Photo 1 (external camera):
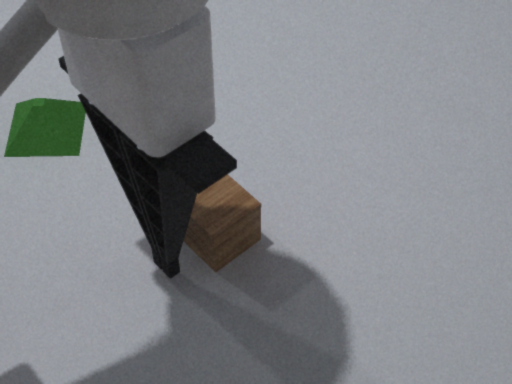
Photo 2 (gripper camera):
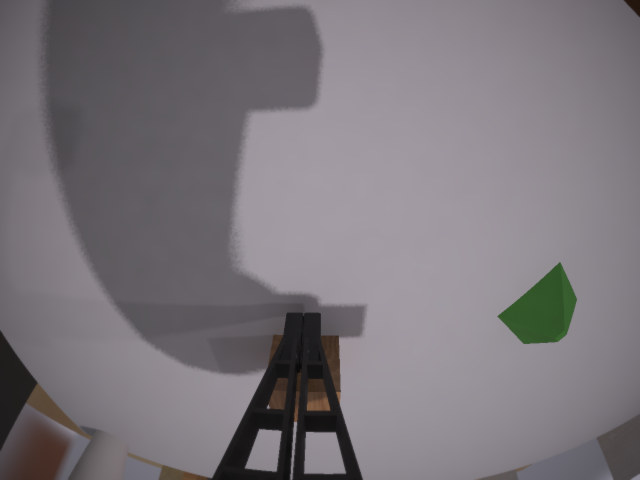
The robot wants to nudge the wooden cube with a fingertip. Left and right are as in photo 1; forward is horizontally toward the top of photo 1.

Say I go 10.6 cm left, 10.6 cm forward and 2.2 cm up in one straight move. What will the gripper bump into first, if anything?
Nothing
